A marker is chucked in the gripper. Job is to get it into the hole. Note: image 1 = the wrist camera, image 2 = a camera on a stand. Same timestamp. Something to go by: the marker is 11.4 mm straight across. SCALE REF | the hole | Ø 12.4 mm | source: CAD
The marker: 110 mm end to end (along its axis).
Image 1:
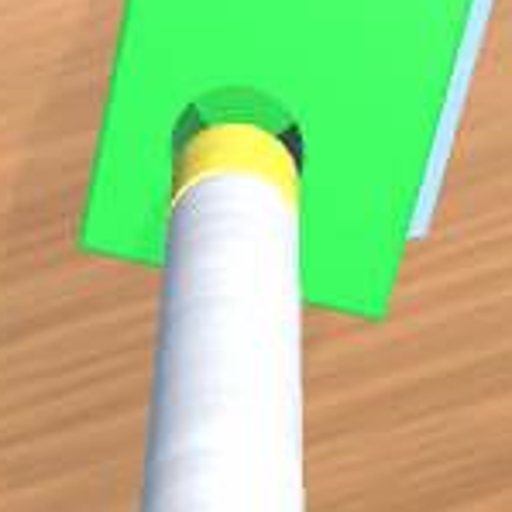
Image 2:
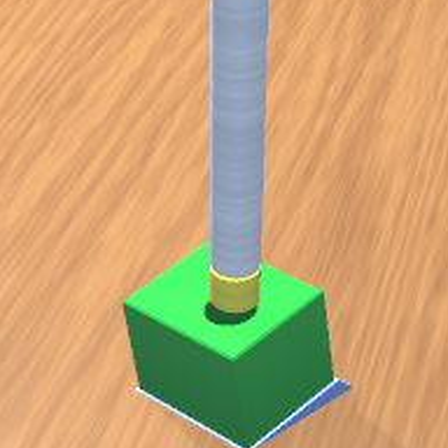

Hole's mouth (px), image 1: [236, 153]
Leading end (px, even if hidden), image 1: [235, 178]
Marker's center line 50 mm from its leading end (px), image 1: [223, 480]
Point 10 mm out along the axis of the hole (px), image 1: [231, 185]
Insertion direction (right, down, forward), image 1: [-0.01, -0.49, 0.87]
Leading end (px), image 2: [234, 299]
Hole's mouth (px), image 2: [230, 308]
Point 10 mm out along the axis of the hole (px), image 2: [225, 273]
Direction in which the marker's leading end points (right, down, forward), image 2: [0.01, 0.77, 0.63]
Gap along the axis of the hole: 3.0 mm
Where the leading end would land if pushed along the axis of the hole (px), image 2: [236, 310]
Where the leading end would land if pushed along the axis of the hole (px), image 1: [236, 168]
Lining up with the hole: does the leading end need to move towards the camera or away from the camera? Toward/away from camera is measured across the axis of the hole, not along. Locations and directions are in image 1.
Towards
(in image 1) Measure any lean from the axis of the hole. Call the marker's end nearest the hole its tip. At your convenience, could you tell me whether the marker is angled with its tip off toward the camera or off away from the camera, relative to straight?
Toward
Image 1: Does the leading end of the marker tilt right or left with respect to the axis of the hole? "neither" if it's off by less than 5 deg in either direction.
neither
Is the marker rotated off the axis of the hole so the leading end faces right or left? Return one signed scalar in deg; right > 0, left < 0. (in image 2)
-7
